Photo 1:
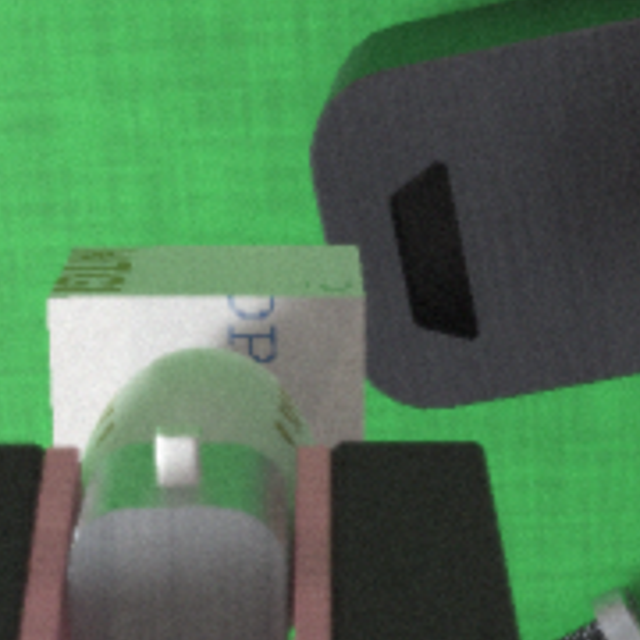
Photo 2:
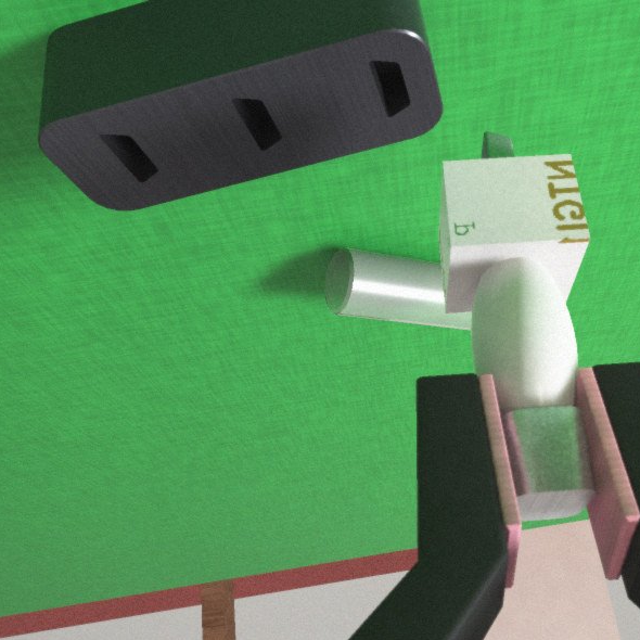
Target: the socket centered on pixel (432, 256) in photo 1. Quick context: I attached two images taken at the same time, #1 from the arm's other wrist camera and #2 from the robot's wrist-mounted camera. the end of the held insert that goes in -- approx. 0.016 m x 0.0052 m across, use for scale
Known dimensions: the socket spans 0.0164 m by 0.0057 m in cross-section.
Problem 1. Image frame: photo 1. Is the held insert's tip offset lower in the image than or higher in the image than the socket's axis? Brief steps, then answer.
Tip at (222, 356), socket at (432, 256)
Gap along the axis ≈ 23.0 mm
Pushed straight in, it lands at (252, 285)
Its miss has a component of 32.9 px toward the bottom of the picture
Scale that way ≈ 11.01 px/mm
Offset = 32.9 / 11.01 = 3.0 mm
=> Lower
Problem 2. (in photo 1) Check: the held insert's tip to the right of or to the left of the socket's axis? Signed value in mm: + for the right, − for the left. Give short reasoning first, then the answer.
Tip at (222, 356), socket at (432, 256)
Gap along the axis ≈ 23.0 mm
Pushed straight in, it lands at (252, 285)
Its miss has a component of 179.7 px to the left
Scale that way ≈ 11.22 px/mm
Offset = 179.7 / 11.22 = 16.0 mm
=> -16.0
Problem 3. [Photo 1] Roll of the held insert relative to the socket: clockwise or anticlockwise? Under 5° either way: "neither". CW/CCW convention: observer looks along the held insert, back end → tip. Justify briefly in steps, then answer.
Across its tip, its midline runs from (192, 356) to (253, 355)
Matched to the socket, that would run from (192, 362) to (252, 349)
So it's rolled about 12° clockwise
=> Clockwise
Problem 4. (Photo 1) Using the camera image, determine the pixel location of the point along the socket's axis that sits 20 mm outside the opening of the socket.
(423, 315)
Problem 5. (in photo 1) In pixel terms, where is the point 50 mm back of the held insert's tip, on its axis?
(192, 569)
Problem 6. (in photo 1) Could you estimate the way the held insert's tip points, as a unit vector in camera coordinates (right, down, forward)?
[0.02, -0.36, 0.93]
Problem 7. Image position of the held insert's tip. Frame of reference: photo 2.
(493, 158)
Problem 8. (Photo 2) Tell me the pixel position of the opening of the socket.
(391, 87)
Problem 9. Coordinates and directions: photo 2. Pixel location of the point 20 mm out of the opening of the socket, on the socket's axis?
(406, 165)
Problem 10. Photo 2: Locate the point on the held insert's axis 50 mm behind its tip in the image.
(532, 412)
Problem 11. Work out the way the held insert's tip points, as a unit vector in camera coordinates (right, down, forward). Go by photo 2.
[-0.07, -0.89, 0.45]
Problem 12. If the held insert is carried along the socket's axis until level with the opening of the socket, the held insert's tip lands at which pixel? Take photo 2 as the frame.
(471, 68)
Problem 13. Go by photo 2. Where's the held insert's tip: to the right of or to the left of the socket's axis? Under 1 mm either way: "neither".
Right
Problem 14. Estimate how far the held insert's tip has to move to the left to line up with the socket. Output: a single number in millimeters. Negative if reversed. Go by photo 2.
16.3
